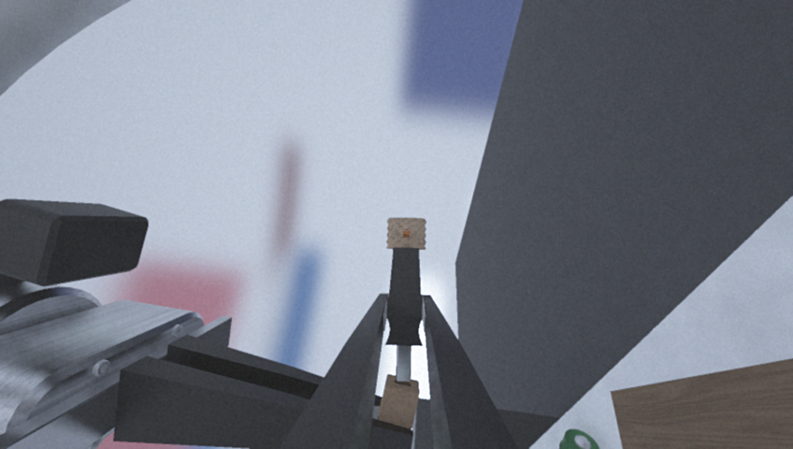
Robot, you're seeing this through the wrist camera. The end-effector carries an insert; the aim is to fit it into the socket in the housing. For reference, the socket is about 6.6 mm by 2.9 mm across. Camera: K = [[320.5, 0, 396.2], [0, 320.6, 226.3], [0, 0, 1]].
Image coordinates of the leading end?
[403, 380]

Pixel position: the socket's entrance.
[403, 382]

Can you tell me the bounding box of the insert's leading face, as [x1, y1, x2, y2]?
[395, 379, 411, 381]

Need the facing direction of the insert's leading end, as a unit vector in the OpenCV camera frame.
[-0.03, 0.98, -0.19]

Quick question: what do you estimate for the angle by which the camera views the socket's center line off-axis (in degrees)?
62

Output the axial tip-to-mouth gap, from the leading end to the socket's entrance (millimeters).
1

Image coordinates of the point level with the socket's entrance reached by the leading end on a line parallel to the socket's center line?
[402, 382]

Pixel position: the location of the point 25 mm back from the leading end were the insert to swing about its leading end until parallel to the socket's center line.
[417, 315]

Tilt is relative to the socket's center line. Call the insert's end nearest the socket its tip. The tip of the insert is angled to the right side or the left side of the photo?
It is angled to the right side.

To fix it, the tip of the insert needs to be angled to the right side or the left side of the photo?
It needs to be angled to the left side.

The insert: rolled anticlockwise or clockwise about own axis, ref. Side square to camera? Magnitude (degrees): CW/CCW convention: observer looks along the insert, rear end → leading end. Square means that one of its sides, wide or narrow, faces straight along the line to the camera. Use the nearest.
Unclear from this view: somewhere between 5° clockwise and 24° anticlockwise. A closer look or another angle would help.

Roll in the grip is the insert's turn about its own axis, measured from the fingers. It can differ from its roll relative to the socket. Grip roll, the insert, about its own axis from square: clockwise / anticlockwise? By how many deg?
Unclear from this view: probably between 4° clockwise and 25° anticlockwise. I'd look again from closer, or from another side.

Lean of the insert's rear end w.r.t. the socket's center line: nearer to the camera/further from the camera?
Further

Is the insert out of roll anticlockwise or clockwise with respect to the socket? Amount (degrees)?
Hard to tell from this view: probably between 20° clockwise and 9° anticlockwise. I'd look again from closer, or from another side.

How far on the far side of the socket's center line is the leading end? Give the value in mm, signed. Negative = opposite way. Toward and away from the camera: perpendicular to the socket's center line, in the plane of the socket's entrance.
0
